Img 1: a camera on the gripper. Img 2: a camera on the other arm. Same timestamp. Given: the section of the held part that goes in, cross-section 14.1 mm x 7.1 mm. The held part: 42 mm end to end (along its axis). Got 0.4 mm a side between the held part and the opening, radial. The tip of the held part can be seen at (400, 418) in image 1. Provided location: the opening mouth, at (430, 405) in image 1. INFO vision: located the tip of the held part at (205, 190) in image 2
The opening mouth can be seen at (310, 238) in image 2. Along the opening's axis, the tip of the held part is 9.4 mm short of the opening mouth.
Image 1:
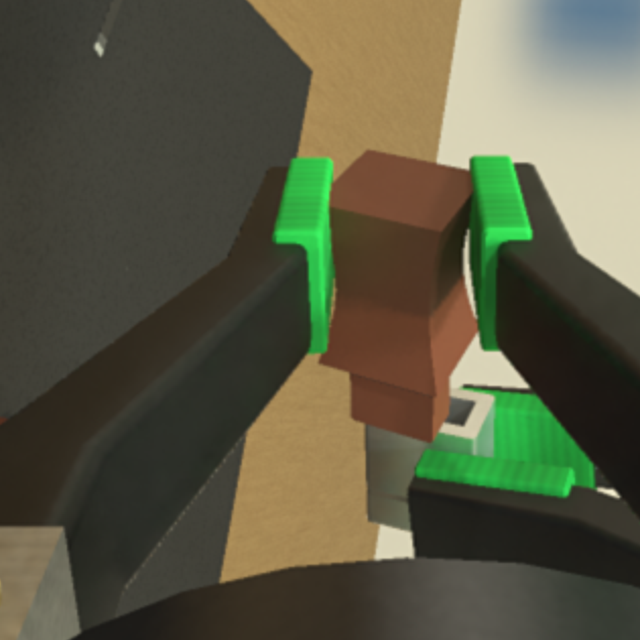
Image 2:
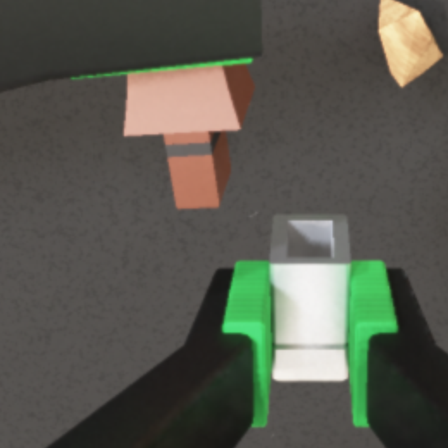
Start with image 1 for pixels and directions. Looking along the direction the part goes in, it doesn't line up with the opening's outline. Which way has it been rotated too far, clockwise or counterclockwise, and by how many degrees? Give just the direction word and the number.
clockwise 4
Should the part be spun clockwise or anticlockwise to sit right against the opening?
anticlockwise
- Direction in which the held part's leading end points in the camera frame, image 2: [0.08, 0.86, 0.51]
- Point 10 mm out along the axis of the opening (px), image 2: (310, 185)
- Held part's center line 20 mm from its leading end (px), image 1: (400, 315)
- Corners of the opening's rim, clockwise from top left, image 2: (288, 220), (332, 220), (334, 257), (286, 257)
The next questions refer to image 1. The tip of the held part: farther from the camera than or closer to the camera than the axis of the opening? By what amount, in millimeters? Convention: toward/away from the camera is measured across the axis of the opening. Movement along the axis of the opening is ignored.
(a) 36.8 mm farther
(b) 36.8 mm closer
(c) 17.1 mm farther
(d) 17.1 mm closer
d
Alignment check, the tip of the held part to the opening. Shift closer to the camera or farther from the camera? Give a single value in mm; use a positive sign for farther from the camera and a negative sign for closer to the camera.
17.1
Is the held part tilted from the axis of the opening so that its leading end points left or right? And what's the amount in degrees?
1° left
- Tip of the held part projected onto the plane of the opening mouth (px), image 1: (400, 467)
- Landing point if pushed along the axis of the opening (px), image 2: (208, 240)
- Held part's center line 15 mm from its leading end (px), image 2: (192, 106)
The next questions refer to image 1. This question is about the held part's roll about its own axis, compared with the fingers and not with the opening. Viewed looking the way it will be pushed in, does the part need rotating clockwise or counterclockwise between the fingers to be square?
counterclockwise
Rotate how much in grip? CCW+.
+24°
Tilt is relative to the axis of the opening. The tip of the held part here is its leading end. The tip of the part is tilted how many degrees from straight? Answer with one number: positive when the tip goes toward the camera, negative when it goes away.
-5°
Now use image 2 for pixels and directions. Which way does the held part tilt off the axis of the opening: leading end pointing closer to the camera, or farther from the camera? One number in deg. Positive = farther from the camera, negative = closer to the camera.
3
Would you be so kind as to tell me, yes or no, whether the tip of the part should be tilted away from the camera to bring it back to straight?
No
